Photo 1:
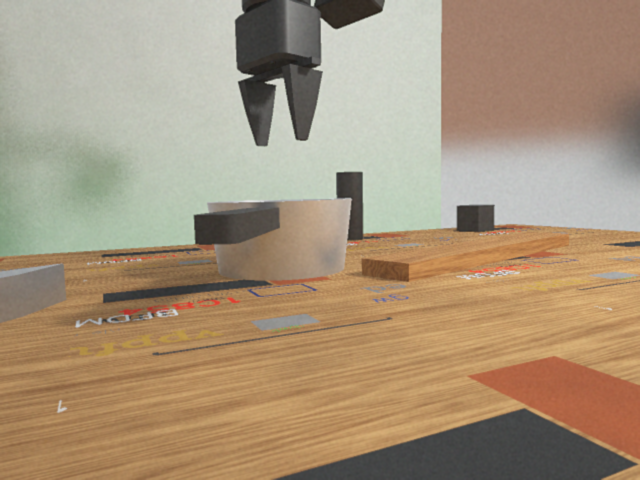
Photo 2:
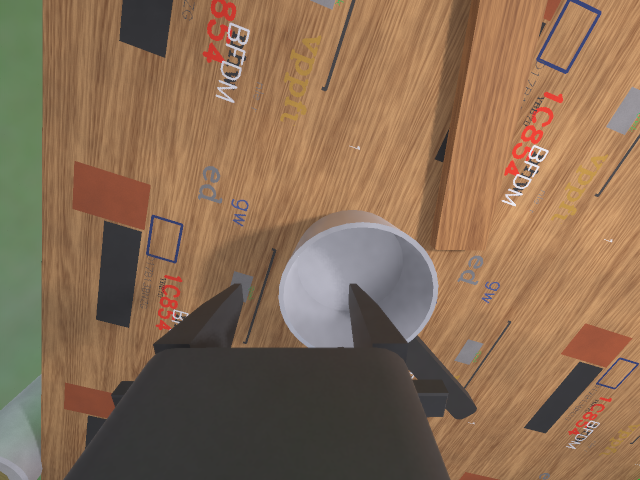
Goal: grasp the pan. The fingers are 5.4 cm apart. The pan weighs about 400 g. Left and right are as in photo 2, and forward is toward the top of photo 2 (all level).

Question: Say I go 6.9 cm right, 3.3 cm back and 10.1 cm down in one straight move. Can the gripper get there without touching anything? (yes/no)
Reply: no
